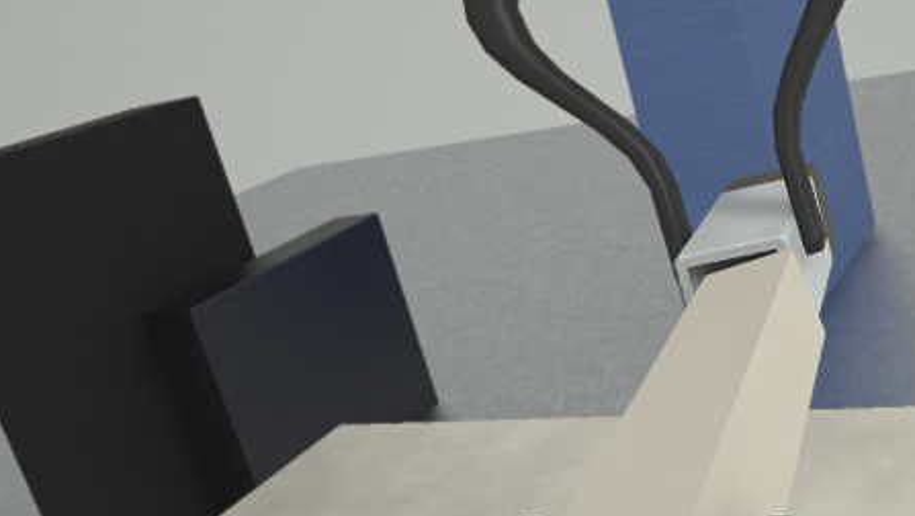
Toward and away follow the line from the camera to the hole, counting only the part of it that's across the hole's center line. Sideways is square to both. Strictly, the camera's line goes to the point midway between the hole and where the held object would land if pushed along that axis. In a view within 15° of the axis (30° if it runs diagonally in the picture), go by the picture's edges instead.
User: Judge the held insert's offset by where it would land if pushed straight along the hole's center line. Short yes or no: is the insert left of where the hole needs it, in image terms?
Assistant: No
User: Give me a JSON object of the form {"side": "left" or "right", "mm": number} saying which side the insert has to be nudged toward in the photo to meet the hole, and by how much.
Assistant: {"side": "left", "mm": 3}
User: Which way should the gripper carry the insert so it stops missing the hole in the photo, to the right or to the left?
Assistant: It should carry it to the left.
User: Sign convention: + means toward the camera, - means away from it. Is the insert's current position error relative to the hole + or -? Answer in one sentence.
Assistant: The error is +.
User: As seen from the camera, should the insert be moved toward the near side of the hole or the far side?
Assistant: far
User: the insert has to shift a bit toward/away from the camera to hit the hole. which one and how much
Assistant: away, 2 mm
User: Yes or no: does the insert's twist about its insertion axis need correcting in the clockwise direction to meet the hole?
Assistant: Yes
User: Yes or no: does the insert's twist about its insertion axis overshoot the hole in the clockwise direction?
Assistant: No
